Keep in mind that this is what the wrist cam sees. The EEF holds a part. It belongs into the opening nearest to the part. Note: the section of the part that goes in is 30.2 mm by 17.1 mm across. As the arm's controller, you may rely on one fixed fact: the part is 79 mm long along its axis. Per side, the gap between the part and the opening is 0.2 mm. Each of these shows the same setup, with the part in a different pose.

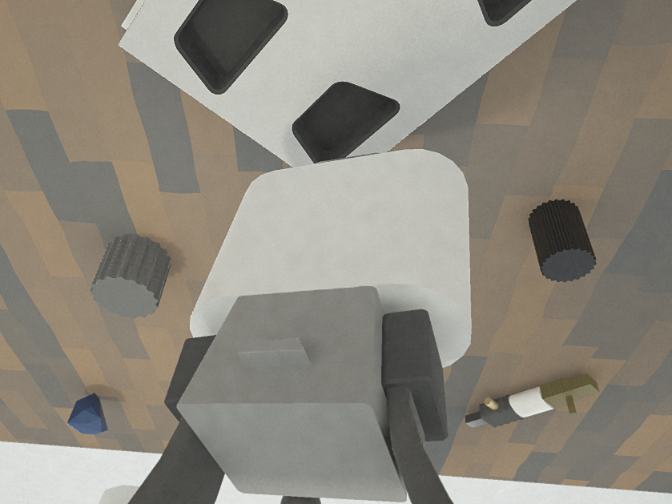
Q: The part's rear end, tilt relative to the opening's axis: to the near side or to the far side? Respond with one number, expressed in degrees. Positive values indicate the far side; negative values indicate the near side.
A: -5
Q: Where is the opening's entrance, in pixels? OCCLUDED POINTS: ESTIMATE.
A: [338, 123]

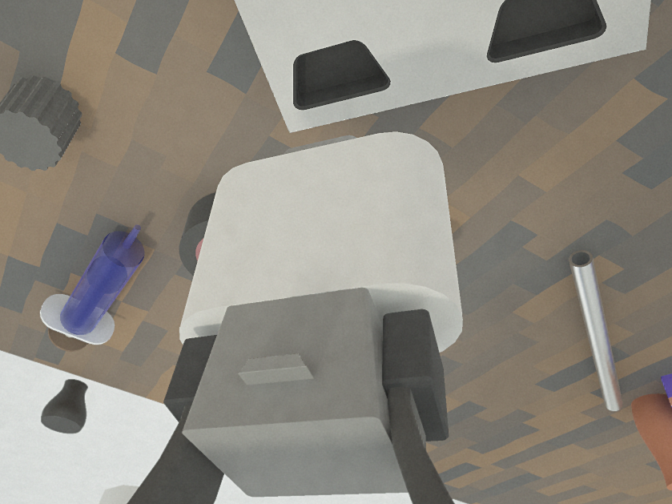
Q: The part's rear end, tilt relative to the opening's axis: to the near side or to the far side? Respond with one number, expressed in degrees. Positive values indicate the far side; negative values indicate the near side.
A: 0
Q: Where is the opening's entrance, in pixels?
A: [334, 75]
